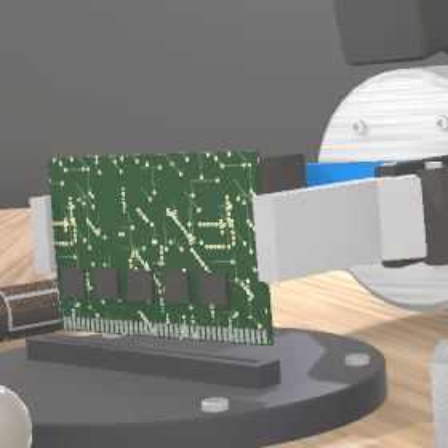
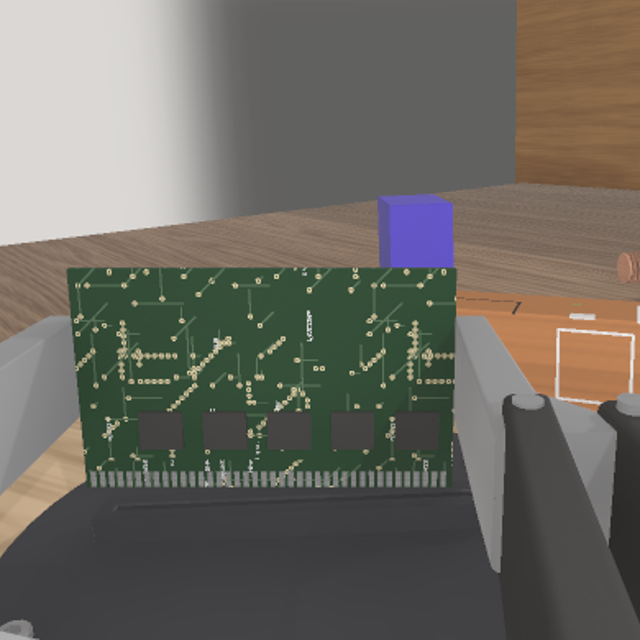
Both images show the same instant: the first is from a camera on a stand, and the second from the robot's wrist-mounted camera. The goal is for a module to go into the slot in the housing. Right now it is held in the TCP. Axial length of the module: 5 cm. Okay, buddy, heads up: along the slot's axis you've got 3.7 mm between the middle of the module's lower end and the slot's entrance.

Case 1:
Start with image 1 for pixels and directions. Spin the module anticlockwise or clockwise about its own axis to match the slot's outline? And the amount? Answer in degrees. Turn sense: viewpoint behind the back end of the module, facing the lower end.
2° anticlockwise
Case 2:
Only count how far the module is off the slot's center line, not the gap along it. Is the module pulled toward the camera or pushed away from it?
pulled
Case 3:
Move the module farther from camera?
Yes
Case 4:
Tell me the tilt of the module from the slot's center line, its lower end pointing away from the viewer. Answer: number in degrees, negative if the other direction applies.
-2
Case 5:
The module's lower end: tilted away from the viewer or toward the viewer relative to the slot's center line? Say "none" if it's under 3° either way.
none
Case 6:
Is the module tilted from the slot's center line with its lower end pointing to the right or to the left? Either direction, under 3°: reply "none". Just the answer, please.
none
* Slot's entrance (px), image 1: (145, 348)
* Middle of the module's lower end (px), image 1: (160, 336)
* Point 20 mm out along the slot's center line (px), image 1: (140, 276)
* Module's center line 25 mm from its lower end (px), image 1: (153, 246)
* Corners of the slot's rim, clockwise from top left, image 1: (46, 337), (51, 336), (255, 360), (251, 361)
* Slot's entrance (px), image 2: (298, 499)
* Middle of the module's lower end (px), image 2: (270, 486)
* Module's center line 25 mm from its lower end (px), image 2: (266, 381)
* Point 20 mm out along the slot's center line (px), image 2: (294, 416)
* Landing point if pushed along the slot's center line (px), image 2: (271, 501)
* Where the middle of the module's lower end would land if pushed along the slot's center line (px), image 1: (161, 350)
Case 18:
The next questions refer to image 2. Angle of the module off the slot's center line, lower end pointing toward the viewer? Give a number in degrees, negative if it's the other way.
-1
